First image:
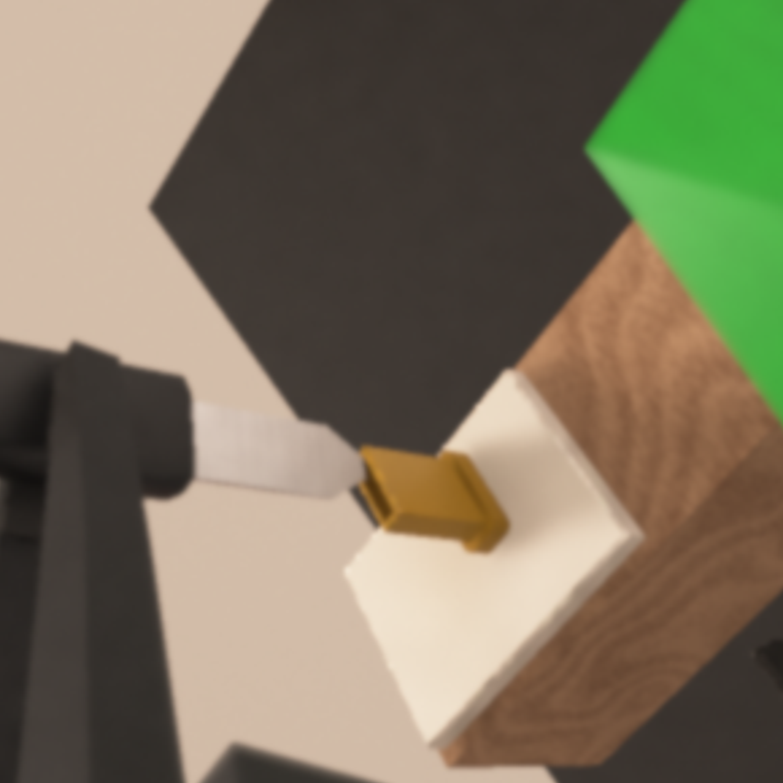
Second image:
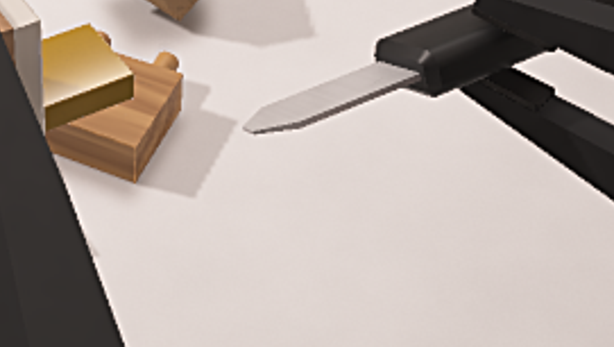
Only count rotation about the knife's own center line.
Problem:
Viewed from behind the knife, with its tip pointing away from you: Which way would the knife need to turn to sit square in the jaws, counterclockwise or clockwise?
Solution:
counterclockwise
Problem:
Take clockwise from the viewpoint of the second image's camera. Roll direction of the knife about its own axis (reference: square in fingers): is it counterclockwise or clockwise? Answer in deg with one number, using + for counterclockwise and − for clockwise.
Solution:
26
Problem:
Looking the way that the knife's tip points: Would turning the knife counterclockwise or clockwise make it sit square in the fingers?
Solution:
counterclockwise
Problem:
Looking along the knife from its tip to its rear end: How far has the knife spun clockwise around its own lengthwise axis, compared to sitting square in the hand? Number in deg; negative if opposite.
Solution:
-26
